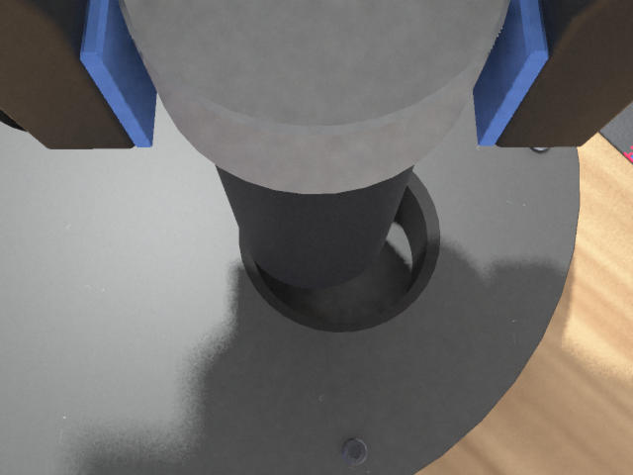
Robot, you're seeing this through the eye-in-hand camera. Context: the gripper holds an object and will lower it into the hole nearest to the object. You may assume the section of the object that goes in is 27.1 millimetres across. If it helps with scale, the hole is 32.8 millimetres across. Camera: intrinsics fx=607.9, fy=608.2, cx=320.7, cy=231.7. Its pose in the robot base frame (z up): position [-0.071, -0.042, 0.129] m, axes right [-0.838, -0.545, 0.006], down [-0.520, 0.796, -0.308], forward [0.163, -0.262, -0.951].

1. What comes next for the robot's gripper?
Shift the object 5 mm right and 2 mm towards the camera. Then push it straight in.
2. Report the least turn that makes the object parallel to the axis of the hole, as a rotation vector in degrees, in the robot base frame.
[0, 0, 0]
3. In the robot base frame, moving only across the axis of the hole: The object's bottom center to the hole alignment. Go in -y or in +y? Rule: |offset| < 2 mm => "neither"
neither
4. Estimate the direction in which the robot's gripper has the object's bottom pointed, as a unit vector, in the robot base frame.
[0.01, 0.00, -1.00]
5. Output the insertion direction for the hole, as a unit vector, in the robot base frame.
[0.00, 0.00, -1.00]
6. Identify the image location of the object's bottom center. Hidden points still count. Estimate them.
(314, 217)
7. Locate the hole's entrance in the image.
(339, 231)
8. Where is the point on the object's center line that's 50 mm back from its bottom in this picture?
(314, 62)
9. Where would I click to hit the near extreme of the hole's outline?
(335, 320)
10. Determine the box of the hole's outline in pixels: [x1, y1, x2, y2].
[249, 150, 428, 320]
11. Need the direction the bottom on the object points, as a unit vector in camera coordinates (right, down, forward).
[-0.01, 0.30, 0.95]
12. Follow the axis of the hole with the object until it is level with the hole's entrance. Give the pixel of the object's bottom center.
(314, 218)
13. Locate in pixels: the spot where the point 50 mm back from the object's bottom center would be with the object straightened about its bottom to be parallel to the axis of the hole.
(312, 60)
